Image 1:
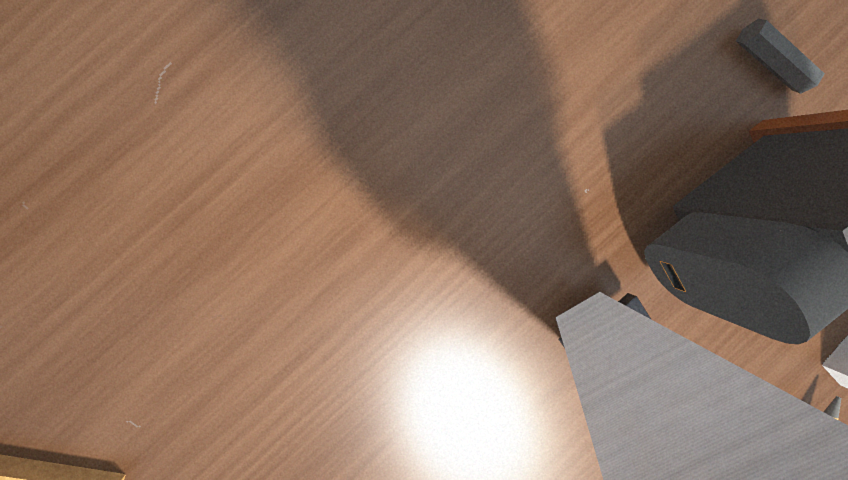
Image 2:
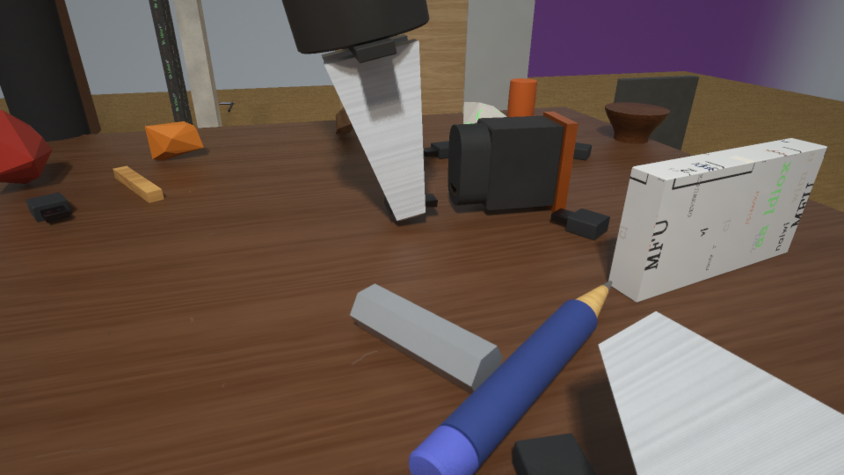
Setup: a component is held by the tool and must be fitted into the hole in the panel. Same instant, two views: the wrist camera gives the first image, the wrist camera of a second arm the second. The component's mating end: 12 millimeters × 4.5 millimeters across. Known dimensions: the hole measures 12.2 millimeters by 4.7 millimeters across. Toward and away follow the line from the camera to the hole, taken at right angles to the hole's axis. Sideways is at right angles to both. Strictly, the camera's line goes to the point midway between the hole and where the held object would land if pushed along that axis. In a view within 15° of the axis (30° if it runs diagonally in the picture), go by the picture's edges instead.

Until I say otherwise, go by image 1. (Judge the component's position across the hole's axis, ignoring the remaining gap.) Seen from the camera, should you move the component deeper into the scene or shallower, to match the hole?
Shallower
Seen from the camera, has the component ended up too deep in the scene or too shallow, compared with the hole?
Too deep
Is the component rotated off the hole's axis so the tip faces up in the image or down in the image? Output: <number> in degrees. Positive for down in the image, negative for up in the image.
-4
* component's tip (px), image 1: (639, 305)
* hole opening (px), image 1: (672, 276)
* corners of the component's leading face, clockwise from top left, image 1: (627, 292), (637, 295), (652, 319), (642, 315)
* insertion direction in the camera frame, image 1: [0.80, -0.60, 0.04]
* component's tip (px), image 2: (435, 200)
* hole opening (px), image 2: (453, 188)
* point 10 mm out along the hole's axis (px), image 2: (438, 189)
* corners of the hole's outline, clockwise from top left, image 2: (451, 181), (456, 188), (455, 195), (450, 188)
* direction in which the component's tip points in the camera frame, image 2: [0.97, -0.05, 0.24]
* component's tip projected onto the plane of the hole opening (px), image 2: (455, 198)
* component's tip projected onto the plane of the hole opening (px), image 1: (668, 283)
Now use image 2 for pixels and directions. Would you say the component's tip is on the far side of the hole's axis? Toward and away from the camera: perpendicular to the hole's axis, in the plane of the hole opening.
no
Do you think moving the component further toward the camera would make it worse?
Yes
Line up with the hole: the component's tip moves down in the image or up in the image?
up
